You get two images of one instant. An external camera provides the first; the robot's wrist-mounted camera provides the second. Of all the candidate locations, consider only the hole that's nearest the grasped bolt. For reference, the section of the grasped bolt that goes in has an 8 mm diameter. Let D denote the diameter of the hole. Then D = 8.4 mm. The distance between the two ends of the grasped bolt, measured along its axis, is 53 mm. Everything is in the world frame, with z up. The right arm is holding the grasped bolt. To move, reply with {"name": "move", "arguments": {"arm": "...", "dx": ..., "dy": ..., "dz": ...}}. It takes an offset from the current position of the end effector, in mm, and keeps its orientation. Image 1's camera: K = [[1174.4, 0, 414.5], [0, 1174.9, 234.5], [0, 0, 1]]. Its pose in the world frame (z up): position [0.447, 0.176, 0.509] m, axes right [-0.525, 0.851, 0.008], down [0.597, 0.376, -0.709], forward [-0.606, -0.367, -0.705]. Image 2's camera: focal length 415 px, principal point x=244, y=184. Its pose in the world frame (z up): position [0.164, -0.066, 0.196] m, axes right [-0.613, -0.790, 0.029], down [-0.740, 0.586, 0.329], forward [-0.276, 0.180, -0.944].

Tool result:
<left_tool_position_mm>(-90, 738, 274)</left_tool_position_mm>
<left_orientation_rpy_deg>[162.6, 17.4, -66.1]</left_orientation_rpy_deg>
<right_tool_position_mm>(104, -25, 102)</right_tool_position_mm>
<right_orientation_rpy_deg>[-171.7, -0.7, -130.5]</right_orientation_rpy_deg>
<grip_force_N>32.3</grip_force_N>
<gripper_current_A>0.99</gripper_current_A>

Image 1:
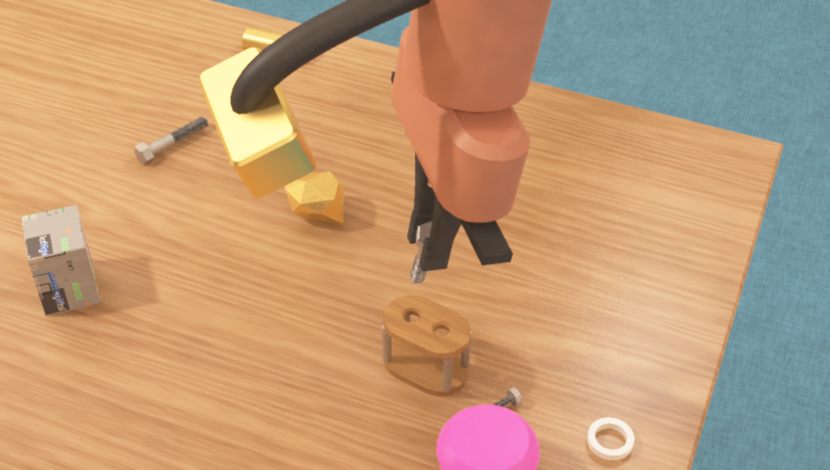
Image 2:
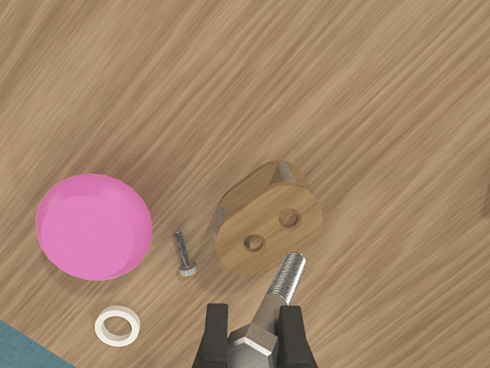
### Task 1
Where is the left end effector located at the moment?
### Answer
(-90, 738, 274)
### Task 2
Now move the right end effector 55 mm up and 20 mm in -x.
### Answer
{"name": "move", "arguments": {"arm": "right", "dx": -20, "dy": 0, "dz": 55}}
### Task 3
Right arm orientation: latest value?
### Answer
[-171.7, -0.7, -130.5]
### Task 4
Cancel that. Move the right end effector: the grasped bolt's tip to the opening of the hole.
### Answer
{"name": "move", "arguments": {"arm": "right", "dx": 1, "dy": -2, "dz": -30}}
